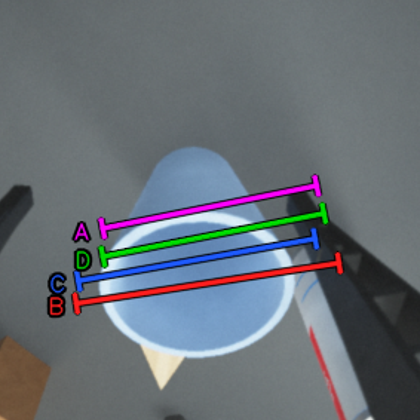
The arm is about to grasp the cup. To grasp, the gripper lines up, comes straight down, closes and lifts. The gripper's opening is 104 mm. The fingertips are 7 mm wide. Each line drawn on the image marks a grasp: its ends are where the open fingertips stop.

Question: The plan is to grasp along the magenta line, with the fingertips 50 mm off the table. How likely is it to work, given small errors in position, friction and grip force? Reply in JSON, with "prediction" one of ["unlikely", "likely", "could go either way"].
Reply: {"prediction": "likely"}
